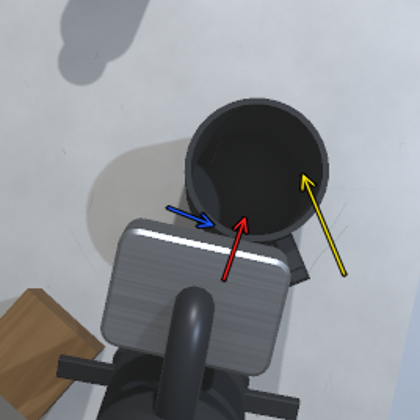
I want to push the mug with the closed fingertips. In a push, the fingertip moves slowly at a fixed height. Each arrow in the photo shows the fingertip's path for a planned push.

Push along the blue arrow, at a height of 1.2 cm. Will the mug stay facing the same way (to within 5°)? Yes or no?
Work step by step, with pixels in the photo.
The push goes from [168, 207] to [212, 224].
In the photo, it goes mostly right.
The center of mass is at [254, 189]. Projected to the push's height, it's at [251, 194].
The push's line passes below the center of mass.
Pushing right, below the center of mass, turns it counterclockwise.
Answer: No
